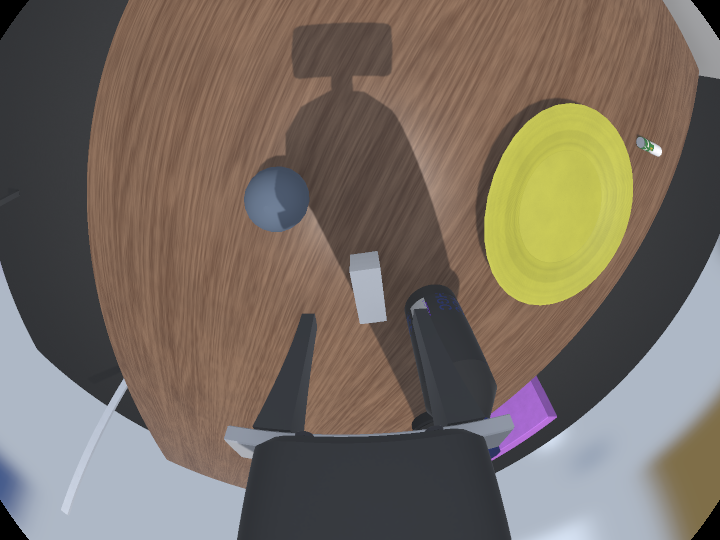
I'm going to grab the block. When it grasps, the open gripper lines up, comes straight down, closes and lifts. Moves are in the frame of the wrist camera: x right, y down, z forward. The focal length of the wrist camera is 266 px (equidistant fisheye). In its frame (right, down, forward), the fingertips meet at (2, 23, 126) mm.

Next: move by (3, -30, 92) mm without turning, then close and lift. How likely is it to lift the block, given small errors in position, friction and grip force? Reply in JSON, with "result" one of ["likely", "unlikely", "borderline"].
{"result": "likely"}

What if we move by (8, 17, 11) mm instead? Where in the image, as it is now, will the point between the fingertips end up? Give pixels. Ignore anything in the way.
(378, 345)

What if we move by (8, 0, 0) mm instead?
(380, 318)

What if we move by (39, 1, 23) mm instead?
(431, 310)

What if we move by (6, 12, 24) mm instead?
(374, 331)

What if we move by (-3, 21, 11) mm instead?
(358, 352)

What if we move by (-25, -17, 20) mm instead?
(318, 281)
